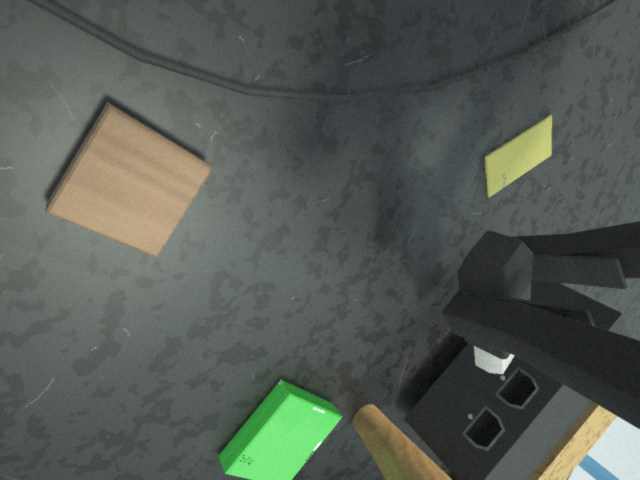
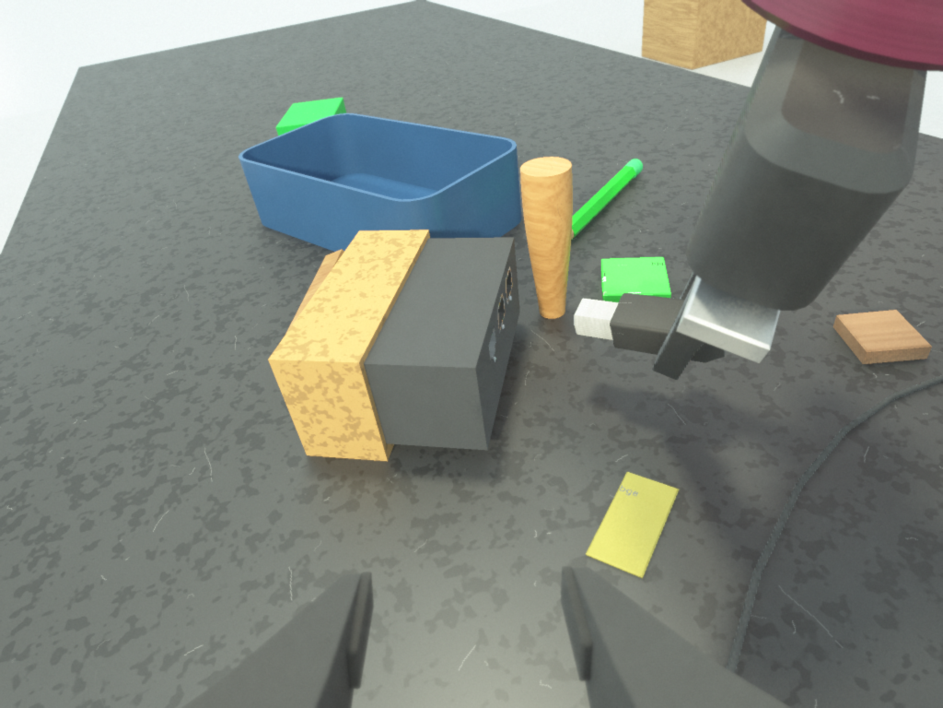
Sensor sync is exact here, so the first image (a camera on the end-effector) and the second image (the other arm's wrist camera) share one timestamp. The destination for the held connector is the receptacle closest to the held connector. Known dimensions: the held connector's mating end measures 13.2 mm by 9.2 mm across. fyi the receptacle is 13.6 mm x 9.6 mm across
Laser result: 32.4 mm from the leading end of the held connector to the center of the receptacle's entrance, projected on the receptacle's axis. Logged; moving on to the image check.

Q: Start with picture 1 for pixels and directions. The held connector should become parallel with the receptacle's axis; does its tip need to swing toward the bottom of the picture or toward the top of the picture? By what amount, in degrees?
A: 7 deg up
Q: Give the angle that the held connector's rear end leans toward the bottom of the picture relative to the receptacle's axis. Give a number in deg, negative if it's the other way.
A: -7
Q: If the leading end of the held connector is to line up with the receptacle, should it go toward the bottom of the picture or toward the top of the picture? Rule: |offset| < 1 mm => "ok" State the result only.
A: ok
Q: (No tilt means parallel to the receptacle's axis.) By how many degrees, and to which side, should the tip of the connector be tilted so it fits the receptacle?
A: 18° to the right
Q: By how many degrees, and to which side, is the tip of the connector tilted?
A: 18° to the left
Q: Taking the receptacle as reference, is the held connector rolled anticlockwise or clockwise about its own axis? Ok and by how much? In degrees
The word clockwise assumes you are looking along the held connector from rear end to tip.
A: 13 deg anticlockwise
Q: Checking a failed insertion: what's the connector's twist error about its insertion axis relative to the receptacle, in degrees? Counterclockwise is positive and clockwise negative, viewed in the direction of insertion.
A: 13°
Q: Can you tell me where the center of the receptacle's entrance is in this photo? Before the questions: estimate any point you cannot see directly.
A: x=518, y=389
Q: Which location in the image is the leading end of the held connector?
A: x=496, y=358
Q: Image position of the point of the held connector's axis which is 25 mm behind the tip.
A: x=495, y=316
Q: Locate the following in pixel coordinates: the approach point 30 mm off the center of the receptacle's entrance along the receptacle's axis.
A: x=497, y=362
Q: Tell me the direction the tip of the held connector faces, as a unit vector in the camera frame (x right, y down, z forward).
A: [0.28, 0.73, 0.62]
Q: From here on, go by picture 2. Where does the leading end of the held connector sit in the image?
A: x=580, y=314
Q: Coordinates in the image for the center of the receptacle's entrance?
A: x=501, y=311
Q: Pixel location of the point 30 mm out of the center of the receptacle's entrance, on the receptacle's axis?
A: x=574, y=313
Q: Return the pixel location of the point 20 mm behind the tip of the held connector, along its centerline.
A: x=628, y=321
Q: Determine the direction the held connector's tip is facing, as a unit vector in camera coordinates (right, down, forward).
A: [-0.85, -0.16, 0.50]
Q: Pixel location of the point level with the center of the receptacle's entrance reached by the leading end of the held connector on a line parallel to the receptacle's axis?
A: x=500, y=313
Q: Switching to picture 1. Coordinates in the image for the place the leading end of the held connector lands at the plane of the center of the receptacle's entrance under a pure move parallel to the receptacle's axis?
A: x=519, y=388
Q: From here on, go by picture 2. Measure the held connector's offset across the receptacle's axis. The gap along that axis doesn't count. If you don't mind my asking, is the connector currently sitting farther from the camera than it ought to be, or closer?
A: closer
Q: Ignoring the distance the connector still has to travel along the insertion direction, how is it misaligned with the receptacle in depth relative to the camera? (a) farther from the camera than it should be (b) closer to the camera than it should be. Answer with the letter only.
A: b
